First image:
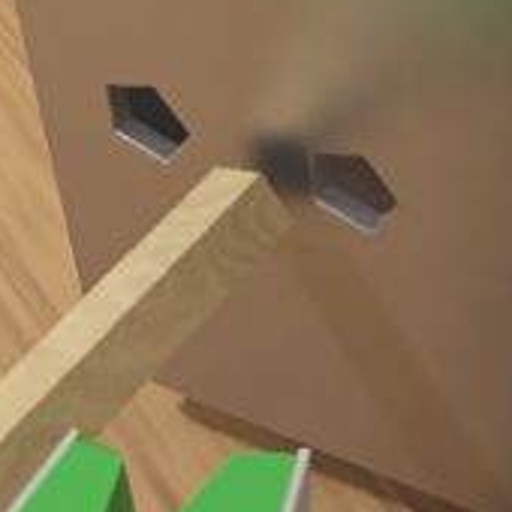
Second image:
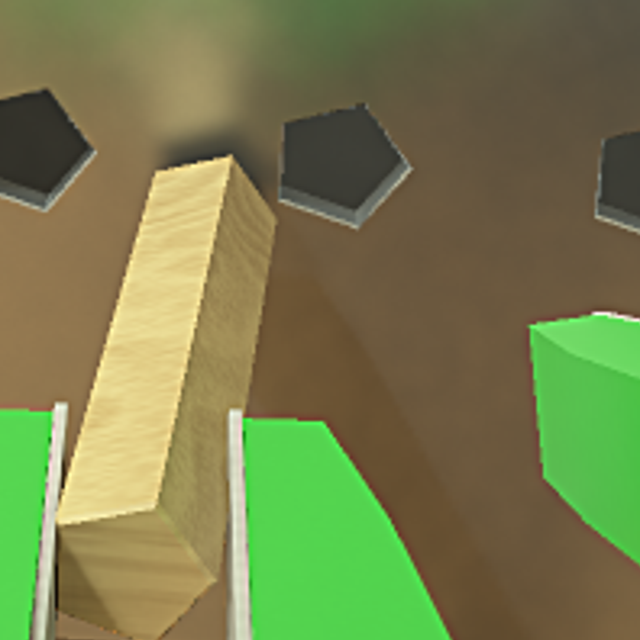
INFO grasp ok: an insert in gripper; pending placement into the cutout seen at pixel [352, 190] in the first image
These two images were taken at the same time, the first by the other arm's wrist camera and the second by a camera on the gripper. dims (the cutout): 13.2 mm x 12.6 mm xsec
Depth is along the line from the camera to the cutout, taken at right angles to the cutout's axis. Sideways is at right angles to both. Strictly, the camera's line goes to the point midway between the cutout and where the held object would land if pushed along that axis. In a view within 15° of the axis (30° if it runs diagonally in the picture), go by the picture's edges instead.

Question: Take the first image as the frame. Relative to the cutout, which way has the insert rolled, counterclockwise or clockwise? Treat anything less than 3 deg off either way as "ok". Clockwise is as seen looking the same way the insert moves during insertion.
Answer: ok
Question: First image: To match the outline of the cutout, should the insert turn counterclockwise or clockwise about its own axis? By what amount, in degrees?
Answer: 0 deg
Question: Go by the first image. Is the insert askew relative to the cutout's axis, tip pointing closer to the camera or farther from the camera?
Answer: Closer
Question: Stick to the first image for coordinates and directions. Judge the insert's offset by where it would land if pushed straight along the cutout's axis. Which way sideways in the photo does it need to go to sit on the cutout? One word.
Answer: right
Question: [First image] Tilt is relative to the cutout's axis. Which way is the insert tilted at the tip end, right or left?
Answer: Right
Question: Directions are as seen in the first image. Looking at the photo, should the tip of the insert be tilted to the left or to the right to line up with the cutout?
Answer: To the left.
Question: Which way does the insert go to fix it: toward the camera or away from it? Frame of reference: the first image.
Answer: Toward the camera, 9.9 mm.
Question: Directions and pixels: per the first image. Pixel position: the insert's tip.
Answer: [254, 201]
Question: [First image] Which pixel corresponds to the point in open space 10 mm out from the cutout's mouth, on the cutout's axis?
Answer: [311, 242]
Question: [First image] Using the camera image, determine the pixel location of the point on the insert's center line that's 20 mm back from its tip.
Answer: [156, 304]
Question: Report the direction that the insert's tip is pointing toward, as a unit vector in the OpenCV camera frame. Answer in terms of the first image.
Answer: [0.49, -0.54, 0.69]
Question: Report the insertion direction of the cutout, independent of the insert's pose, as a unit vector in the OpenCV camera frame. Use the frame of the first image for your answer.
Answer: [0.42, -0.55, 0.72]
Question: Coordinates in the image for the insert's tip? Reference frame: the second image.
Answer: [209, 211]
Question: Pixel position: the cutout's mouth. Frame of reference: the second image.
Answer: [339, 165]
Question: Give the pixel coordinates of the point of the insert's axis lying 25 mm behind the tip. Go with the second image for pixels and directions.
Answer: [180, 339]
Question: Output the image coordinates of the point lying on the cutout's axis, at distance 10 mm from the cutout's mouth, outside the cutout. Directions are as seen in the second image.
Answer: [341, 210]
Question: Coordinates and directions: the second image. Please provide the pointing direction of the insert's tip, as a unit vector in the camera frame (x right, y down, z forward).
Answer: [0.14, -0.28, 0.95]
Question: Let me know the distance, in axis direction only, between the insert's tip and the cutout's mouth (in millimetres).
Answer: 3.7
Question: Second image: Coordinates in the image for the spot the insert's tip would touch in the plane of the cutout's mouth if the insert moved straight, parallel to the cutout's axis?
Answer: [210, 194]
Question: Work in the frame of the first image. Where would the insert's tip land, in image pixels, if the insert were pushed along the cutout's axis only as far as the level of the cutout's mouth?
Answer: [269, 183]
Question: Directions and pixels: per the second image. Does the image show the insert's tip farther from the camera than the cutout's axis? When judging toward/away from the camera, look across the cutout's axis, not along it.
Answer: Yes
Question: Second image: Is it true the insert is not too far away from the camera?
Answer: No
